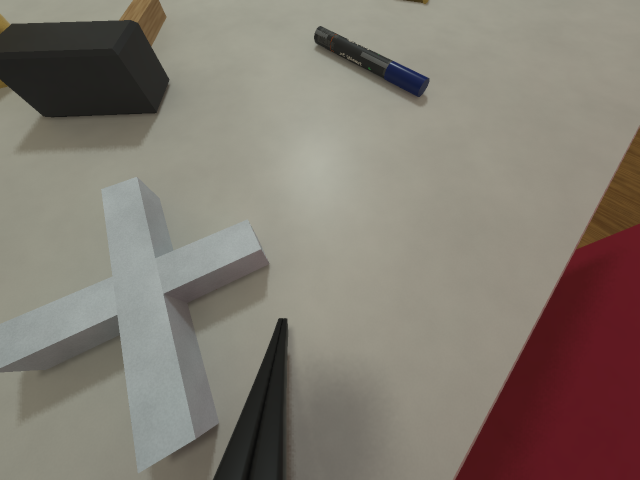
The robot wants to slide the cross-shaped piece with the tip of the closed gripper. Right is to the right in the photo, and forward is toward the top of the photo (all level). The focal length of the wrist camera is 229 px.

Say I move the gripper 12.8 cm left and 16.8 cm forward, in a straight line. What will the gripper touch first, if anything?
The cross-shaped piece
